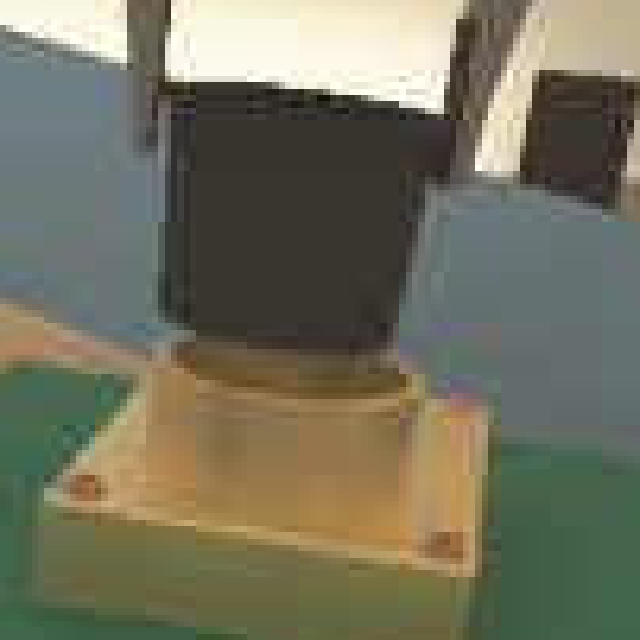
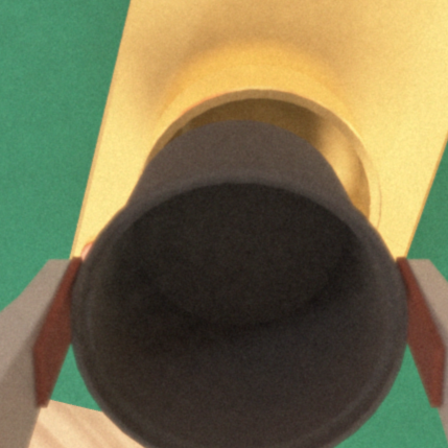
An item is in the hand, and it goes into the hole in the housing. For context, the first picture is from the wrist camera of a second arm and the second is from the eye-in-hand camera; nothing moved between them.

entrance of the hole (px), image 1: (289, 363)
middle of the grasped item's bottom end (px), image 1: (275, 322)
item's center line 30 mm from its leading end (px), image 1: (302, 134)
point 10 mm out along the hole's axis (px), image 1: (298, 304)
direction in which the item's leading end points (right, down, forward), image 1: [-0.12, 0.91, 0.39]
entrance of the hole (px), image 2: (258, 206)
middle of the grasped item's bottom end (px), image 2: (239, 226)
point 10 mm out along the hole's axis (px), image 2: (259, 228)
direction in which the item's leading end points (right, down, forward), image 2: [0.00, -0.26, 0.96]
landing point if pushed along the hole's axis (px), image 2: (239, 211)
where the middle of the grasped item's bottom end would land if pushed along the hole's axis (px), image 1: (270, 363)

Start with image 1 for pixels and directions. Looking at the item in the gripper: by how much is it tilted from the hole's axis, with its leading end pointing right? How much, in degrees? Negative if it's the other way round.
0

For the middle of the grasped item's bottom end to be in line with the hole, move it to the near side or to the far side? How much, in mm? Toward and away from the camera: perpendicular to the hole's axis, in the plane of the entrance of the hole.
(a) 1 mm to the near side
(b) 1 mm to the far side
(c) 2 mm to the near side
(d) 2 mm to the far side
d

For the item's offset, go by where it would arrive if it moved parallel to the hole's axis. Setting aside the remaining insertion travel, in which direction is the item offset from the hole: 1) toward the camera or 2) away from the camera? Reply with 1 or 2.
1

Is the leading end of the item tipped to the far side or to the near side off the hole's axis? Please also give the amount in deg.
0°
